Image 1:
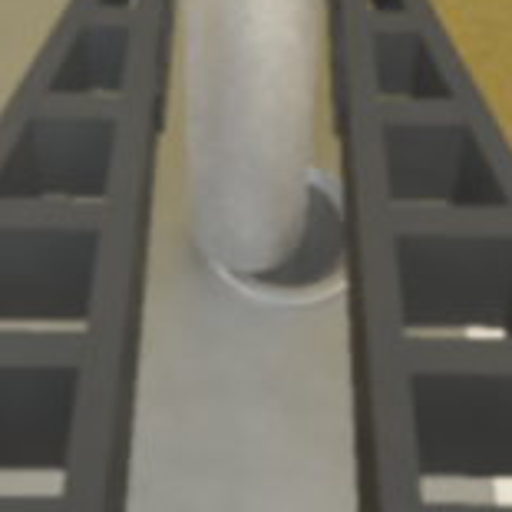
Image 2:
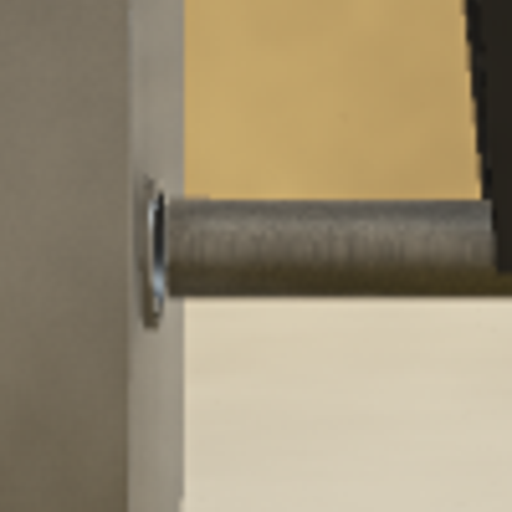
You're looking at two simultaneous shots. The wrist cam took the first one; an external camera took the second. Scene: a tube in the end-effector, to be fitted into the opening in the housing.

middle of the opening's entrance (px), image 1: (285, 221)
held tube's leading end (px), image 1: (247, 219)
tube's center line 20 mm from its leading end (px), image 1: (249, 102)
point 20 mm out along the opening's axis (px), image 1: (306, 107)
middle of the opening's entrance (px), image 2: (159, 254)
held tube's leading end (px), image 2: (168, 248)
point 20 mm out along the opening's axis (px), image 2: (315, 254)
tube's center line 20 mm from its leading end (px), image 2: (322, 249)
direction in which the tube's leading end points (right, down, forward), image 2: [-0.99, -0.01, -0.13]
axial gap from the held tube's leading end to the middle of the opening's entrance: 1 mm
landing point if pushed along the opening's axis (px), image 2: (162, 248)
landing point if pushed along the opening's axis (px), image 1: (246, 222)
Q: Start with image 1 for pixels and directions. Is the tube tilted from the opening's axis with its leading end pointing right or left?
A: right
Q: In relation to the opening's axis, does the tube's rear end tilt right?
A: no
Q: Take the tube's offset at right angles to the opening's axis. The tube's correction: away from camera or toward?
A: Away from the camera.
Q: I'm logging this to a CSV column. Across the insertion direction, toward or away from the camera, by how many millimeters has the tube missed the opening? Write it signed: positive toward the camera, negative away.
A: 1
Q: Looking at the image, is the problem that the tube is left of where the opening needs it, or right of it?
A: It's left of it.
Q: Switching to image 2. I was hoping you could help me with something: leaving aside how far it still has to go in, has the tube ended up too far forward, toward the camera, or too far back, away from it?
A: back
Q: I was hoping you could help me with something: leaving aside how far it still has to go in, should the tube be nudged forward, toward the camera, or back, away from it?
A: forward
